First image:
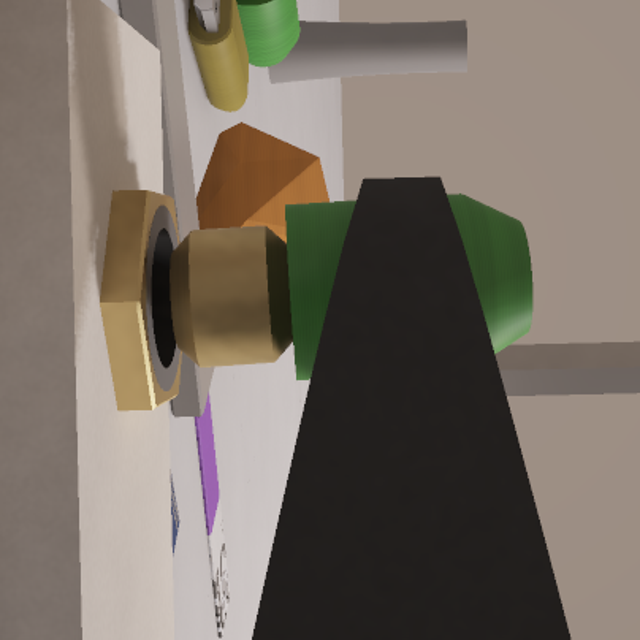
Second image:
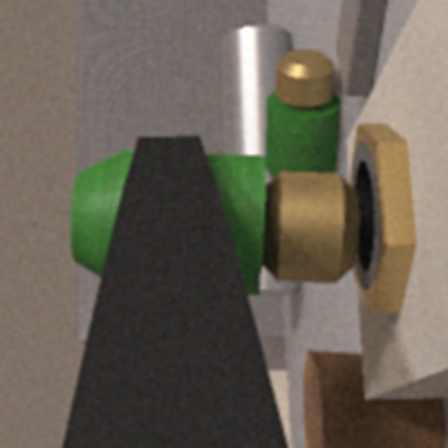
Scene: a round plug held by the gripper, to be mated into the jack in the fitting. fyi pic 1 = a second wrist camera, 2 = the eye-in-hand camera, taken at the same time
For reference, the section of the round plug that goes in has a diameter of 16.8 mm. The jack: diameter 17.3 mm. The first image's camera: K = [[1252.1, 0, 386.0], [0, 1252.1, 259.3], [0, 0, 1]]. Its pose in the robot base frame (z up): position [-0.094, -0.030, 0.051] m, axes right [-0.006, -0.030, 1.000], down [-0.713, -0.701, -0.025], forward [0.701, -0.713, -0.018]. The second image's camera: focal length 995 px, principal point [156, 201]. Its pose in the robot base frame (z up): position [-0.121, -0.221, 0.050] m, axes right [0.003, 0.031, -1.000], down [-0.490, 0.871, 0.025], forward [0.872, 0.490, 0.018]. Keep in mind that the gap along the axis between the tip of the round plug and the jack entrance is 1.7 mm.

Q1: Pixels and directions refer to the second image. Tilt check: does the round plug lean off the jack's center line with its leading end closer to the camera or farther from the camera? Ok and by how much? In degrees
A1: Closer, 3°
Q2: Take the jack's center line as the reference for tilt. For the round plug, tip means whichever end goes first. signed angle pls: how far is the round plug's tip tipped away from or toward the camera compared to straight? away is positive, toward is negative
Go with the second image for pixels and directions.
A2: -3°
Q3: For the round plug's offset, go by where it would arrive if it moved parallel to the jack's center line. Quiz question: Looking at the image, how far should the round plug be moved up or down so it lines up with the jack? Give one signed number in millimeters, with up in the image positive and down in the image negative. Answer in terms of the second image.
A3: +2.1 mm
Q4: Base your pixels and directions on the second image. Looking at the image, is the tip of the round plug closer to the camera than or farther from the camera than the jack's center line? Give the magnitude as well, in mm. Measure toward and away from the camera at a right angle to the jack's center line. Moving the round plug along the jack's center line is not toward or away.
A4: Closer, 0.8 mm
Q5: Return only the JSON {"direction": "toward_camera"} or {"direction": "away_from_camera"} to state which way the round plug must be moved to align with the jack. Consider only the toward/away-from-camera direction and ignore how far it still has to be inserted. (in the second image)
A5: {"direction": "away_from_camera"}
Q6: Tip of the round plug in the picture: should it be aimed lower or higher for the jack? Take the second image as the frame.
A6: higher
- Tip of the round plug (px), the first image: [175, 300]
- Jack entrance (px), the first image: [165, 298]
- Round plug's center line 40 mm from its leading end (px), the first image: [501, 278]
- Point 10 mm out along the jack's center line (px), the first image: [246, 296]
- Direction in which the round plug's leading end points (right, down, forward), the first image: [-1.00, 0.07, -0.06]
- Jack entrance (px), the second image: [363, 215]
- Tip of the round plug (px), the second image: [354, 229]
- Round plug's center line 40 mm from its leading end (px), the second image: [94, 218]
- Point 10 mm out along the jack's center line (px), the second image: [298, 217]
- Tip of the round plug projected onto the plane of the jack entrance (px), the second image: [365, 229]
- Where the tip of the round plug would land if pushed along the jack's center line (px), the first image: [161, 300]
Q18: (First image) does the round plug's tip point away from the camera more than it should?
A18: no
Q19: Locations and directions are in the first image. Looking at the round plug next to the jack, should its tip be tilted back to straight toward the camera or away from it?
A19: Its tip should be tilted back away from the camera.
